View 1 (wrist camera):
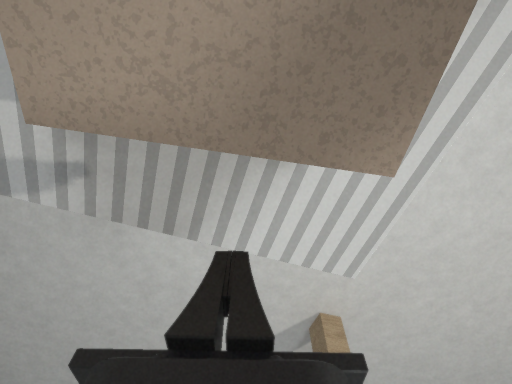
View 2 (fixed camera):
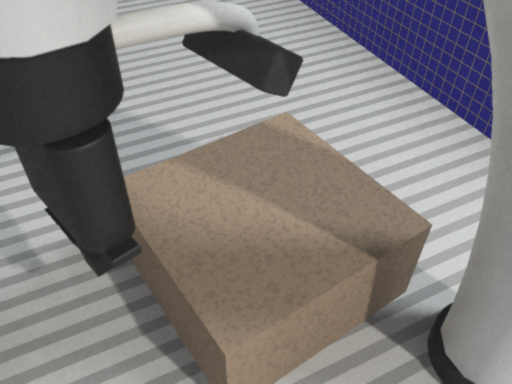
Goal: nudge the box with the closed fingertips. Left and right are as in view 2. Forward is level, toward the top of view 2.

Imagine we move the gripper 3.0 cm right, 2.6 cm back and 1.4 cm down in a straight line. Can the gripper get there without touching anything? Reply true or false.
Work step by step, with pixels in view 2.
Path of the gripper's tip: (102, 264) to (147, 313)
Height above the table: 12.3 cm to 10.9 cm
Nothing is in the way.
Answer: true
